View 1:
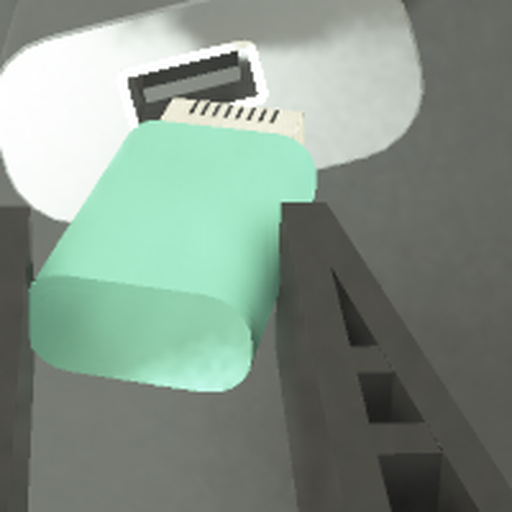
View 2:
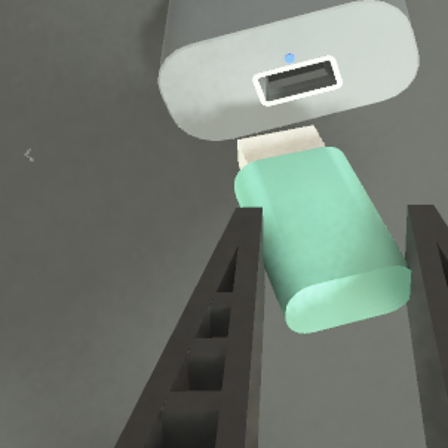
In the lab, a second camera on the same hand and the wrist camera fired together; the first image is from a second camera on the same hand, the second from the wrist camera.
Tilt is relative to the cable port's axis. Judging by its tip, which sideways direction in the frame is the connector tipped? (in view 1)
Right
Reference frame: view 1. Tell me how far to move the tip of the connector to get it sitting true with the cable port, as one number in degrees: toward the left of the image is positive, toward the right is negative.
15°
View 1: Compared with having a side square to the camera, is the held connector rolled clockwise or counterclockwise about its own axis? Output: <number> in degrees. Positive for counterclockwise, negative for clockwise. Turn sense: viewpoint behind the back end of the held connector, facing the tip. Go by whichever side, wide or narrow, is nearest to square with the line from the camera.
+23
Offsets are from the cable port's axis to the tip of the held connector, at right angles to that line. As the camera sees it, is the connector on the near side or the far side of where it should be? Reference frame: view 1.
the near side
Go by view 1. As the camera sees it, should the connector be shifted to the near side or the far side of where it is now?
the far side
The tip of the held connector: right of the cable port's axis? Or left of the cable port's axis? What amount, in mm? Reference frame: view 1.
4.9 mm right
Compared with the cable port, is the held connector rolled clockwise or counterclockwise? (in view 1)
Clockwise
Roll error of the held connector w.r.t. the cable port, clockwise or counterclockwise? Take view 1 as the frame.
Clockwise
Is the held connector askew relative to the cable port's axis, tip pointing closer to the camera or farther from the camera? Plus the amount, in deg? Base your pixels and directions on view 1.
2° closer
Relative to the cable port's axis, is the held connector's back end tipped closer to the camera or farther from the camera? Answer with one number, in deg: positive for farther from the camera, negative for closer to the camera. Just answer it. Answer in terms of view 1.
+2
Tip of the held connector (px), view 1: [238, 129]
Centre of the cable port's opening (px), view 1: [192, 86]
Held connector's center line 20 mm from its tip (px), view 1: [195, 214]
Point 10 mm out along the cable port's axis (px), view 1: [193, 117]
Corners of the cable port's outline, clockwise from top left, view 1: [125, 78], [246, 47], [259, 95], [138, 125]
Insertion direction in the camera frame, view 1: [0.01, -0.26, 0.97]
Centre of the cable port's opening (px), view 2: [297, 81]
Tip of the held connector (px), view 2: [276, 144]
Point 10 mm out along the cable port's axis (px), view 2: [299, 110]
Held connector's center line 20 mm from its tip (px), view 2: [308, 210]
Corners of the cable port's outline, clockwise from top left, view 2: [257, 78], [329, 59], [337, 84], [266, 102]
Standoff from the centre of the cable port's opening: 17.8 mm
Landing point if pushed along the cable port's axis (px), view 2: [274, 89]
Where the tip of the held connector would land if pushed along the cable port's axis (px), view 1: [232, 72]
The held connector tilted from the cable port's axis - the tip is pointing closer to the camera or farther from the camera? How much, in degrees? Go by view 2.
3° farther
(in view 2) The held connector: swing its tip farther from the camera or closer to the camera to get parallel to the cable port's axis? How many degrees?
3° closer
